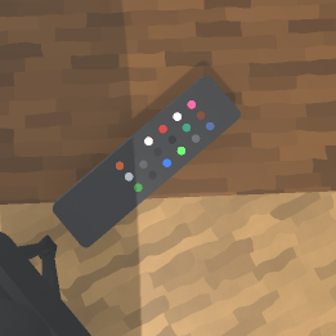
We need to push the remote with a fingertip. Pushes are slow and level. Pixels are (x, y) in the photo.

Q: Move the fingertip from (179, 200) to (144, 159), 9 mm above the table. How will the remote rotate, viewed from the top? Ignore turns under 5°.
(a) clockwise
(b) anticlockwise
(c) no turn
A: c
